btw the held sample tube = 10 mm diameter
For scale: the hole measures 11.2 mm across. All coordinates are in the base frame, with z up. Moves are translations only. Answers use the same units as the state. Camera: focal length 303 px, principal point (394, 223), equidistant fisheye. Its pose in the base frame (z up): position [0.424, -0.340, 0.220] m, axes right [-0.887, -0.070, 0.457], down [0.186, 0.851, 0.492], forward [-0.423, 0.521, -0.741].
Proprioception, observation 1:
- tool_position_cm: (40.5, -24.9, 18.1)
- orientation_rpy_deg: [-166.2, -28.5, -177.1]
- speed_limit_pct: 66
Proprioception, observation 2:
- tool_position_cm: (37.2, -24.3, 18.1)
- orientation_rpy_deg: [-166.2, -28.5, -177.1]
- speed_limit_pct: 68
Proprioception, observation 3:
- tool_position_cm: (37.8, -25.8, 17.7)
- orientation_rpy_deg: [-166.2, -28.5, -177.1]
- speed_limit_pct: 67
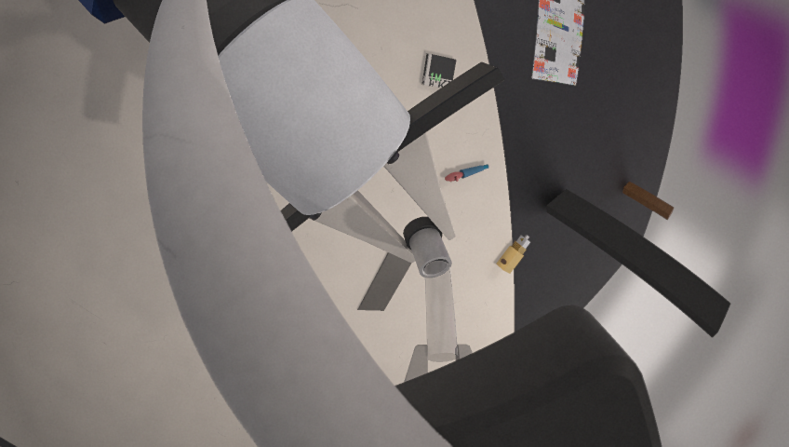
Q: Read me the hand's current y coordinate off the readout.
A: -25.8
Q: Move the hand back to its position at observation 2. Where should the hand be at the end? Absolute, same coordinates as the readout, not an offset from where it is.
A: (37.2, -24.3, 18.1)
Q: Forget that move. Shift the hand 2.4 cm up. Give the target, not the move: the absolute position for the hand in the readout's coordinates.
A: (37.8, -25.8, 20.1)
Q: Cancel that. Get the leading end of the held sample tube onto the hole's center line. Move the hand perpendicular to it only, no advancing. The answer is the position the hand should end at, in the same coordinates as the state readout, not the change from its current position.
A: (37.2, -24.5, 17.5)
